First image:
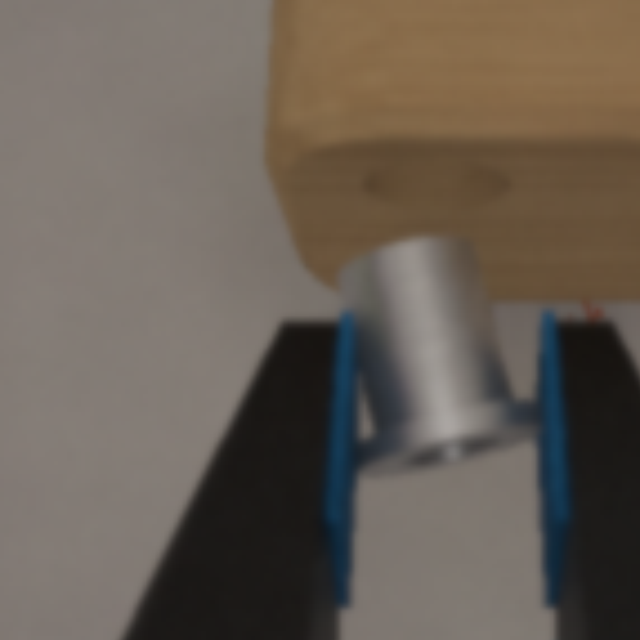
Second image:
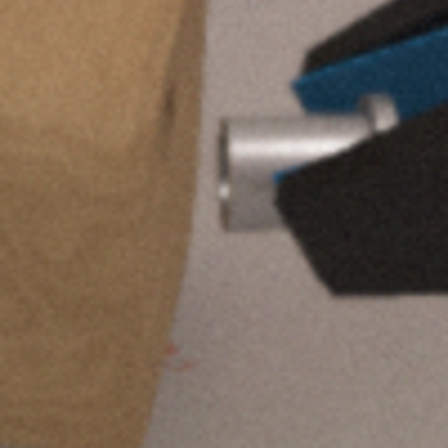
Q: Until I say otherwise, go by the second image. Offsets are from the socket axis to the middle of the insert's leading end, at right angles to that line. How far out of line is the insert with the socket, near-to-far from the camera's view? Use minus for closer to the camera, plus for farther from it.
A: -1.3 mm

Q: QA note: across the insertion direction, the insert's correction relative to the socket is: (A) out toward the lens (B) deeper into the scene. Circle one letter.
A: B

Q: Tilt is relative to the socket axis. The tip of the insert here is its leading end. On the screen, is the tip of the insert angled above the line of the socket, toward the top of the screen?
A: No

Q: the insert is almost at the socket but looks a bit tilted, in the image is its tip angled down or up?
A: its tip is angled down.

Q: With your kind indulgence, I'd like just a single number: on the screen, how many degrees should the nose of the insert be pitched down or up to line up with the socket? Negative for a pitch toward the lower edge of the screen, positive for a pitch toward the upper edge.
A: +8°

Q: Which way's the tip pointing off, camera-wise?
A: Toward the camera.

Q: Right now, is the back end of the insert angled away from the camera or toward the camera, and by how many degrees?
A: Away from the camera, 11 degrees

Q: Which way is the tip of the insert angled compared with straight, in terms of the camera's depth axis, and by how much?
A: Toward the camera, 11°

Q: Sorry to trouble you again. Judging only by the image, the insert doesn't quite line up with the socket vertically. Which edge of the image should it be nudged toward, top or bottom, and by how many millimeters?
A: Top, 2.6 mm

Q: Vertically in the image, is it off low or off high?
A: Low
